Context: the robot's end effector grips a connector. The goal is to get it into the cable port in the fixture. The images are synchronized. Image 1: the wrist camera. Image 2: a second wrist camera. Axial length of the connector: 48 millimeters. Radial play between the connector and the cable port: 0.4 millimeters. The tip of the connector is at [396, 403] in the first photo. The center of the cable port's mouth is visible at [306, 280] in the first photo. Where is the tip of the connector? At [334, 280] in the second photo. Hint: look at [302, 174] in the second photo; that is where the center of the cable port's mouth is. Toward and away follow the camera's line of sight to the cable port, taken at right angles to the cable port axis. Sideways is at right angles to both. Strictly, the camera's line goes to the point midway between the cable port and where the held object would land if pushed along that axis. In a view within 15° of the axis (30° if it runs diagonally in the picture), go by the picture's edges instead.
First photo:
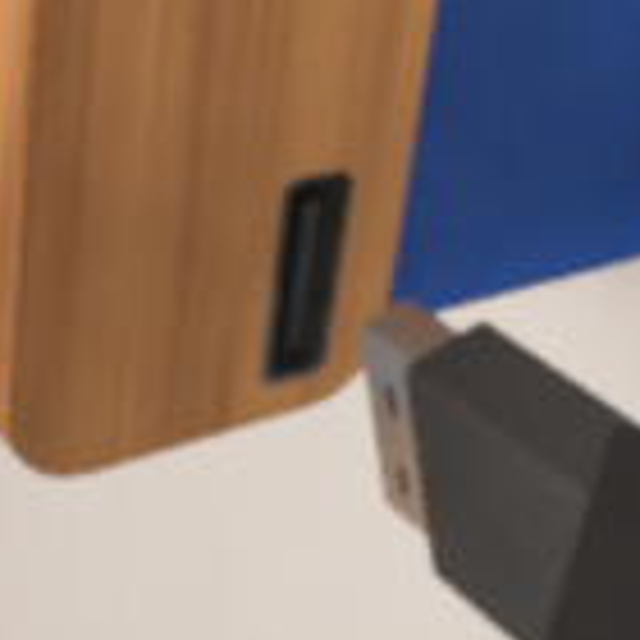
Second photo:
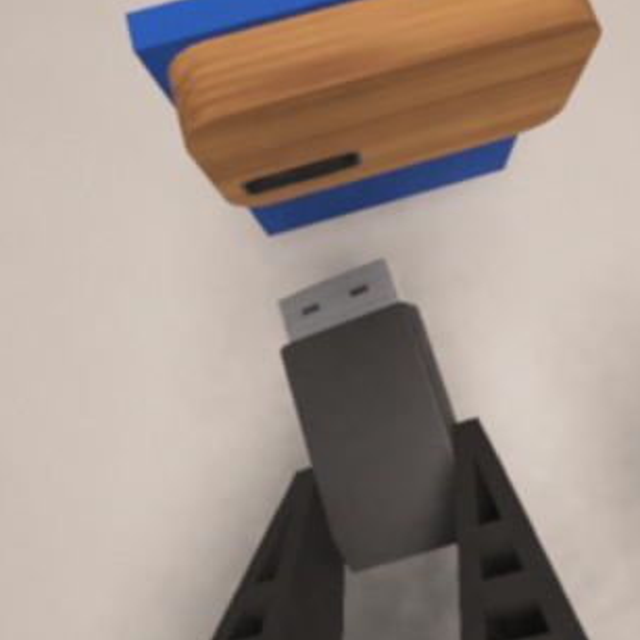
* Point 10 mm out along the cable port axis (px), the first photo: [361, 323]
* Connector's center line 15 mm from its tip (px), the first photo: [503, 484]
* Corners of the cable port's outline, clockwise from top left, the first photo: [291, 187], [346, 177], [319, 365], [265, 380]
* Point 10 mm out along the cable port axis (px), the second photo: [315, 219]
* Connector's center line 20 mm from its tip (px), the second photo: [367, 387]
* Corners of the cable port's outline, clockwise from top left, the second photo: [243, 183], [355, 152], [357, 165], [251, 195]
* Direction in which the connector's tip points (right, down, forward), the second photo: [-0.31, -0.92, 0.23]
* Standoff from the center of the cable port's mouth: 24.3 mm
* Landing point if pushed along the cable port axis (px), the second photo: [300, 161]
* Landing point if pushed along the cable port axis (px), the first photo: [254, 285]

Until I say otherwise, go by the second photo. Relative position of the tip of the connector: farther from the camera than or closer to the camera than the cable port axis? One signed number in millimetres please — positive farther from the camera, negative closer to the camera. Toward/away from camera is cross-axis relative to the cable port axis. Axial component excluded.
-6.2

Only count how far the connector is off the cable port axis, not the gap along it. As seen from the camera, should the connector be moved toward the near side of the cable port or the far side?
far

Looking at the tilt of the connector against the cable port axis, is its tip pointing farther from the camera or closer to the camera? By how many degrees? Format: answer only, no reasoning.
1 degree closer

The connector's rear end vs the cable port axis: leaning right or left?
Right

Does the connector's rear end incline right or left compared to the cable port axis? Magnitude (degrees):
2 degrees right

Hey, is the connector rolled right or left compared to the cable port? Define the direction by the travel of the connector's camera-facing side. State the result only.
Left
